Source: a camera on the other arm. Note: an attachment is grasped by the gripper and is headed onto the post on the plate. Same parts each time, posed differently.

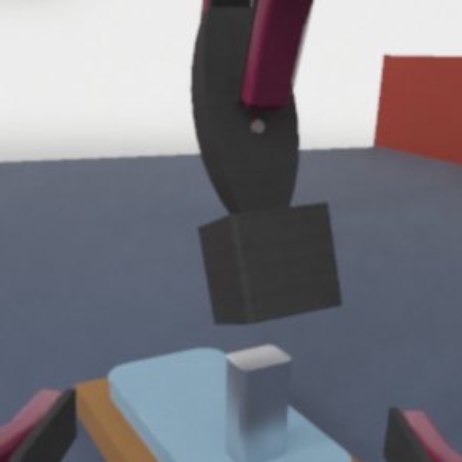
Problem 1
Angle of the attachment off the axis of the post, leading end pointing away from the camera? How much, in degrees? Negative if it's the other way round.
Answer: -18
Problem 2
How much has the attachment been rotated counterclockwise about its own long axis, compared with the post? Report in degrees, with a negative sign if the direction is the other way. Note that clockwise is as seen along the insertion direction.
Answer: -3
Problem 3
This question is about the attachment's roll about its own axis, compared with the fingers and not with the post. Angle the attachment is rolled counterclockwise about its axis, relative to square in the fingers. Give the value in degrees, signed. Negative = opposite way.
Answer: 1
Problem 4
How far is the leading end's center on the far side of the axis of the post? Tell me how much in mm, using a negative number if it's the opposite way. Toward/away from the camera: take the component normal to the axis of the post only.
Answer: 2.7

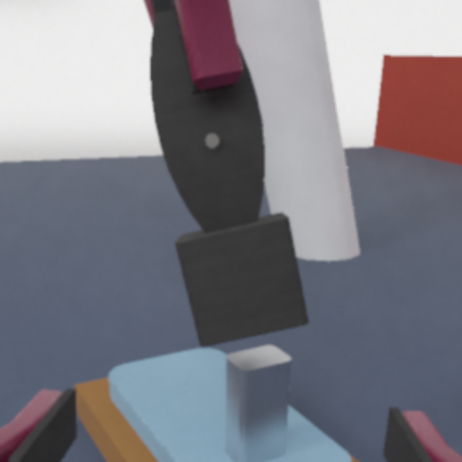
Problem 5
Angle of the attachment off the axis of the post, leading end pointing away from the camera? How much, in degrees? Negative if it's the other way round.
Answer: -9
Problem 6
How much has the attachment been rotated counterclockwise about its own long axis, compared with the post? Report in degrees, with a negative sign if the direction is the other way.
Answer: -28
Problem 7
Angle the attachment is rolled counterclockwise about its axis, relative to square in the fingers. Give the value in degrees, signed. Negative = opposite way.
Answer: -20
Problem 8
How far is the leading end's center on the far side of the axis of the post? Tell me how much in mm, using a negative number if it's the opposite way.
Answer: 0.8

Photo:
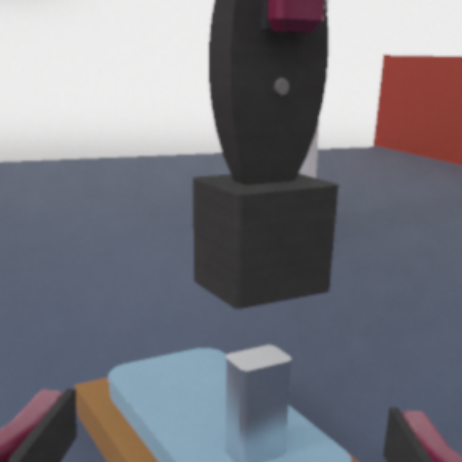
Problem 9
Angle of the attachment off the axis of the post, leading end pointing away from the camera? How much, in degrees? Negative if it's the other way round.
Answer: 0
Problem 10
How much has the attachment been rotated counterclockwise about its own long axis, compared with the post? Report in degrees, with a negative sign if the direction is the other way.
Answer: 0
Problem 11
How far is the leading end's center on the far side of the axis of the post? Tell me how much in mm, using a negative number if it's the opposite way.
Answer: 0.1

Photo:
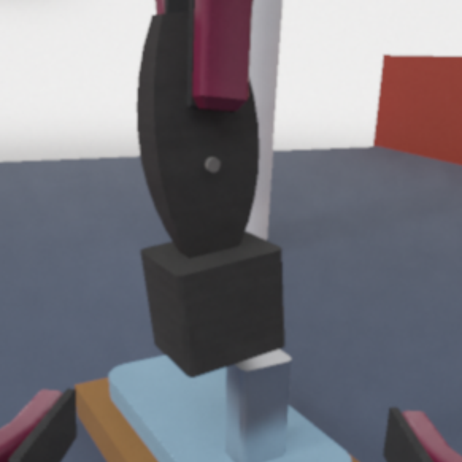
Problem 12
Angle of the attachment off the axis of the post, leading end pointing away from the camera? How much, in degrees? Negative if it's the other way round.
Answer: 3
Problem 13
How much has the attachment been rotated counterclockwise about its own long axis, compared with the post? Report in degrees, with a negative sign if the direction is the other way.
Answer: 0
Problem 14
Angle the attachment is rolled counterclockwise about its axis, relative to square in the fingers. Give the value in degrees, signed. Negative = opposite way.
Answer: -1
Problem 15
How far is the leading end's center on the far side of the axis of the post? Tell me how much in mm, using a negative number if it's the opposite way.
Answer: -3.2

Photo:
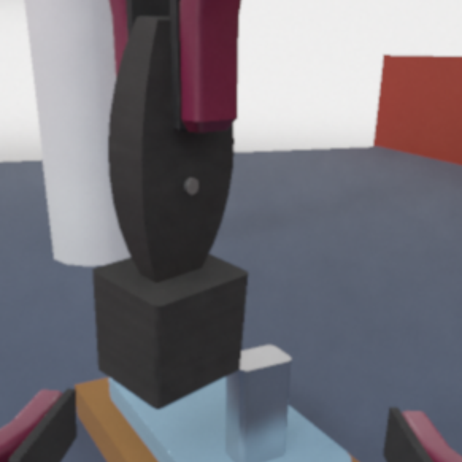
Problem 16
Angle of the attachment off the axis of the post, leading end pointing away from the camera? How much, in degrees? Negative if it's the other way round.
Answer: 6
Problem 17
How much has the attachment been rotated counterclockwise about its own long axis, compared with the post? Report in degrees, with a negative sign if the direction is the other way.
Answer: 17
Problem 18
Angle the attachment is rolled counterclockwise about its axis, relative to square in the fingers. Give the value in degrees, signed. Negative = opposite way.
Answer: 0
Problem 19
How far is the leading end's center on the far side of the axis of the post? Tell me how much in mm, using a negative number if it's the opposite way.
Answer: -12.7

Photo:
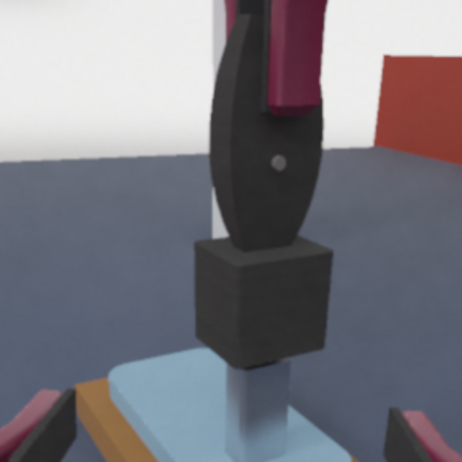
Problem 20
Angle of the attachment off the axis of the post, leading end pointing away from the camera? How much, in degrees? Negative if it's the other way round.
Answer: 0
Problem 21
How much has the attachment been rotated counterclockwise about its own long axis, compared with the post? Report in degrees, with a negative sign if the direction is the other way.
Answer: 0
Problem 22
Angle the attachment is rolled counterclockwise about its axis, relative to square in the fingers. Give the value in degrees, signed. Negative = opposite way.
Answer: 0
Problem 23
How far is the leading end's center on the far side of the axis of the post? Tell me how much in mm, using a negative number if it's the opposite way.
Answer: 0.0

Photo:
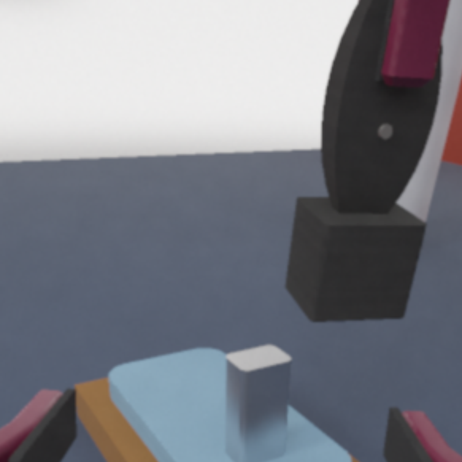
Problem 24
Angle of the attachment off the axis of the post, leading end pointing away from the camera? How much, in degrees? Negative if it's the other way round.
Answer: 4
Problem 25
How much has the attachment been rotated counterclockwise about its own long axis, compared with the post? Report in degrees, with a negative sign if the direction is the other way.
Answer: -15
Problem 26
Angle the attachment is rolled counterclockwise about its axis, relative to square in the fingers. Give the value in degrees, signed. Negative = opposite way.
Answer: 0
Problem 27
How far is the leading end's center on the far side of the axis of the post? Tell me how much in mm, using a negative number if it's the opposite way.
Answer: 15.3

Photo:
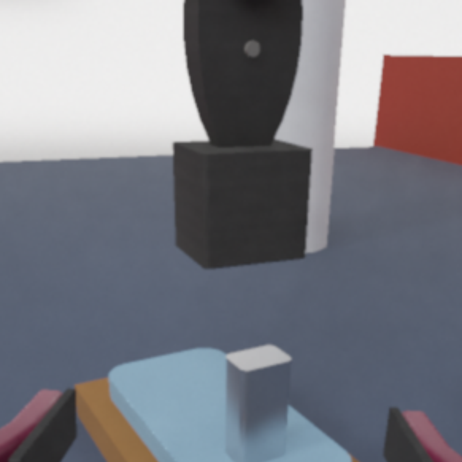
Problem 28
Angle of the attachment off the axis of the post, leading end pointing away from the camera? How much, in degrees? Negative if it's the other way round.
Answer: 0
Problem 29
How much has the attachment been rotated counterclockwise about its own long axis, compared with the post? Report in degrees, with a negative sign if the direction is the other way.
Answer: -6
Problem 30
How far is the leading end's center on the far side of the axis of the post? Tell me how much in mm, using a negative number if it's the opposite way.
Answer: 6.0
